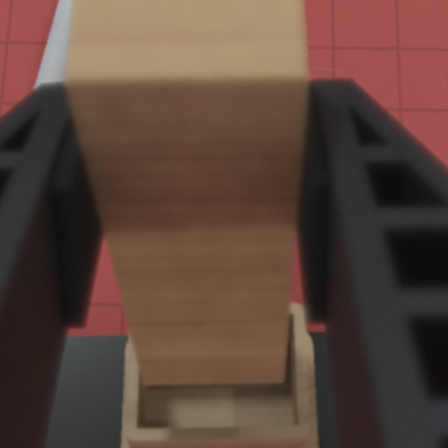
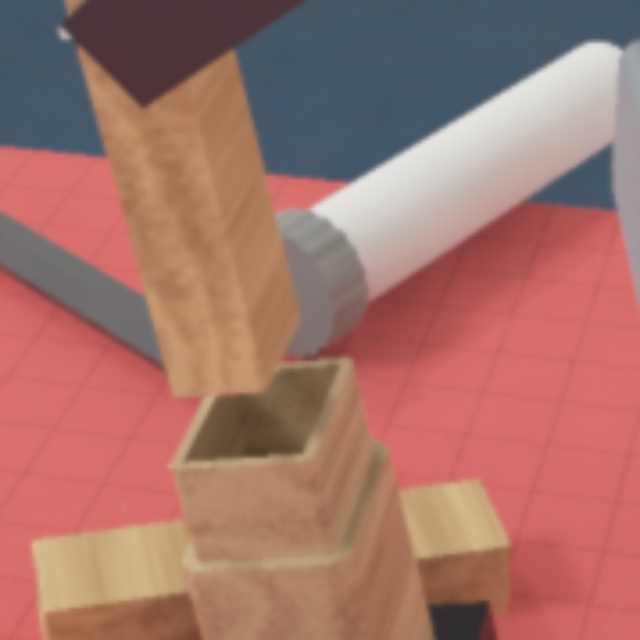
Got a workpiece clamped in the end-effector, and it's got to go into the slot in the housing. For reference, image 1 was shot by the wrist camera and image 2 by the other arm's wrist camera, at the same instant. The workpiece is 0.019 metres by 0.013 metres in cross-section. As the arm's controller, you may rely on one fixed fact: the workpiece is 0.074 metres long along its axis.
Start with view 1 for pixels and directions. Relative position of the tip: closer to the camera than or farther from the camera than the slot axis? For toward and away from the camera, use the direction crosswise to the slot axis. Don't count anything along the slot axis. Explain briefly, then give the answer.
View 1: tip at (213, 338), slot at (217, 369)
View 2: tip at (239, 359), slot at (263, 412)
Let g be the gap along the axis, d the offset away from view 1's camera, and s the offset to the right in view 1
s ≈ -0.2 mm
In view 1 it looks 4.1 mm out along the axis: 0.32 g + 0.95 d = 4.1
In view 2 it looks 7.7 mm out along the axis: 0.88 g + 0.15 d + 0.46 s = 7.7
Solving: g = 8.6 mm, d = 1.4 mm
So: Farther
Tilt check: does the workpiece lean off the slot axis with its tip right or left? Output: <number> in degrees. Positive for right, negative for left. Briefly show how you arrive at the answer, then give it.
Tip at (213, 338)
50 mm back along its center line: (199, 160)
If it were straight, that would be at (201, 160)
The difference has a component of 1.4 px left
At about 10.05 px/mm, that's 1.4 / 10.05 = 0.1 mm
Its rear end leans asin(0.1 / 50) = 0° that way
So: 0
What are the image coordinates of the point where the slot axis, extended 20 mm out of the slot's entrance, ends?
(213, 317)
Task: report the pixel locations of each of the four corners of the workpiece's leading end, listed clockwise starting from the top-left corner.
(146, 296), (280, 293), (283, 383), (143, 386)
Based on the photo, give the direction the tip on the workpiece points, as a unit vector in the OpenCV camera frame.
[-0.01, 0.54, 0.84]
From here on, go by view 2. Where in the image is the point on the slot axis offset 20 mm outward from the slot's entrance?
(230, 283)
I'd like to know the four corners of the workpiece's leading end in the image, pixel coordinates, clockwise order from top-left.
(212, 327), (301, 319), (267, 393), (174, 400)
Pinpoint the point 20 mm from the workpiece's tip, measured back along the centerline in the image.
(204, 227)
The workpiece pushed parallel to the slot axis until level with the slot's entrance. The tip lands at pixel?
(253, 414)
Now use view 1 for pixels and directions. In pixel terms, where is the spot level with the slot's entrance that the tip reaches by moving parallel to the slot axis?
(215, 360)
